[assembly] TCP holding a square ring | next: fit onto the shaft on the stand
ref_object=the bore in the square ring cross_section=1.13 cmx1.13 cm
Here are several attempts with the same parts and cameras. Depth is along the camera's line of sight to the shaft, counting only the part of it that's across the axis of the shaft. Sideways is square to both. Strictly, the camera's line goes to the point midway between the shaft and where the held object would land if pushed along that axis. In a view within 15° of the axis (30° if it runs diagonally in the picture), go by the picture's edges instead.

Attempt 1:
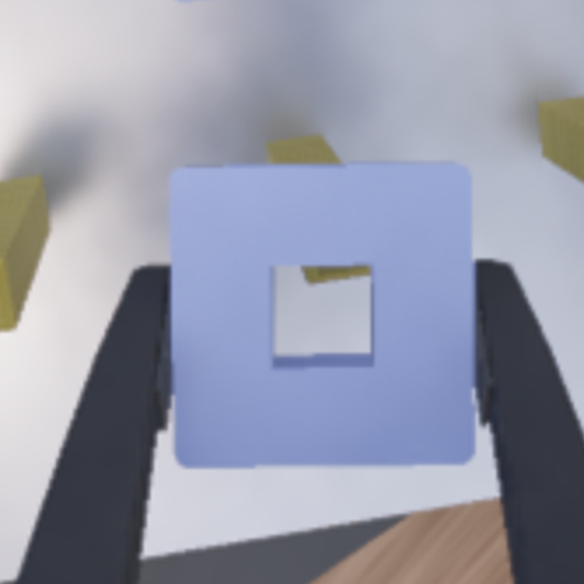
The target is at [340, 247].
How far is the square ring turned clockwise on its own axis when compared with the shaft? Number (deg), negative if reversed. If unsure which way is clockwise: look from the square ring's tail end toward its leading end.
+7

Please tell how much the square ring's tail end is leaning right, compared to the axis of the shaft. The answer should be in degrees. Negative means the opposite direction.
-2

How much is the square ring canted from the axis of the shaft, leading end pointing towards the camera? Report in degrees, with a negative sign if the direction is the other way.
-12
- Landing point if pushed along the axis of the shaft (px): [309, 272]
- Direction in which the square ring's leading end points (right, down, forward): [0.01, -0.02, 1.00]

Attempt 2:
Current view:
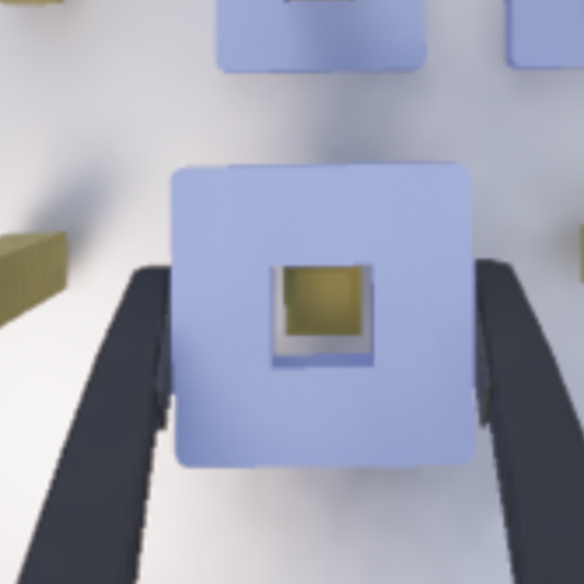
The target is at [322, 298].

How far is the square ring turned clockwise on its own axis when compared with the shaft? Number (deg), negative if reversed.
0

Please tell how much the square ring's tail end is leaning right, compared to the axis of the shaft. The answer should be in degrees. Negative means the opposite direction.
0

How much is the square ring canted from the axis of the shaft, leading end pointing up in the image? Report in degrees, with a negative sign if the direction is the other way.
0
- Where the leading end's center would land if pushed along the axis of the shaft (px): [322, 298]
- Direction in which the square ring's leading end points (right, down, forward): [0.01, -0.02, 1.00]

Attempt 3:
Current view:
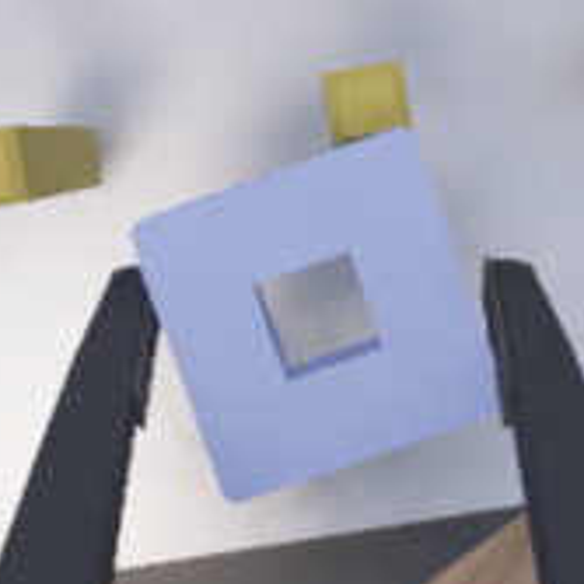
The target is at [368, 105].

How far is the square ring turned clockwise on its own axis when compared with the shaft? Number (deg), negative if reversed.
-10

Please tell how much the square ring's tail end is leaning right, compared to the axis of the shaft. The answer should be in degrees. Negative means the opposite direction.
0

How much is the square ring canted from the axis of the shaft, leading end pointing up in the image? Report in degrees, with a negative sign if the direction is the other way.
0
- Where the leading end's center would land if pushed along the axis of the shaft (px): [318, 303]
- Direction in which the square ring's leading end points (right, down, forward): [0.01, -0.02, 1.00]

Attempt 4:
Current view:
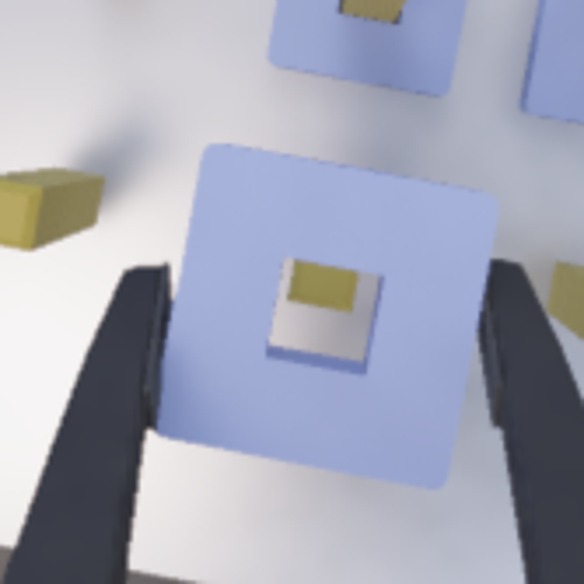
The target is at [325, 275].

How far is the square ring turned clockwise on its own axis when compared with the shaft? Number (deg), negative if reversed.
0

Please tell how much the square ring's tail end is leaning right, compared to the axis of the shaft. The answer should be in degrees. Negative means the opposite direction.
0

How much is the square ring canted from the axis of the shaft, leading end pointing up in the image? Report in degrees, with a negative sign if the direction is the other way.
0
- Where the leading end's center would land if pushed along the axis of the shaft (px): [325, 275]
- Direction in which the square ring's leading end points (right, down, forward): [0.01, -0.02, 1.00]

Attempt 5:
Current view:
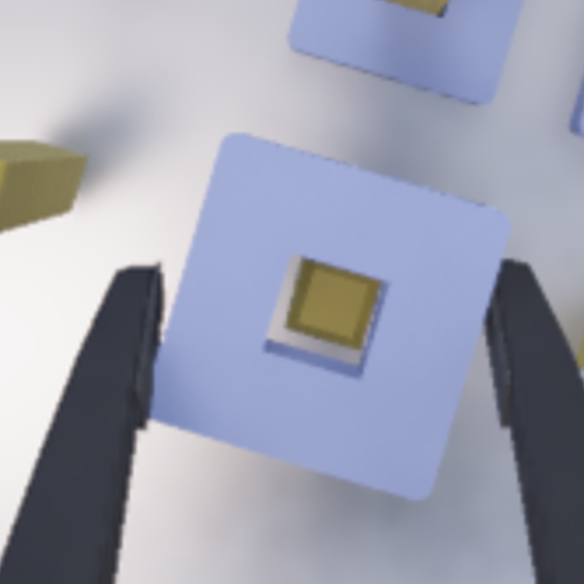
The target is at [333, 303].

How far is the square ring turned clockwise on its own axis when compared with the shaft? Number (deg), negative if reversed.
0

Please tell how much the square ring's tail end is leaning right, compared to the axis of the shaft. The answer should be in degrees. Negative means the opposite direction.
0

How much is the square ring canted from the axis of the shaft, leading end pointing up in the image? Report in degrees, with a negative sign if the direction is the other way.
0
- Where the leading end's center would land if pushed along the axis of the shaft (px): [326, 303]
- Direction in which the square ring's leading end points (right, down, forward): [0.01, -0.02, 1.00]
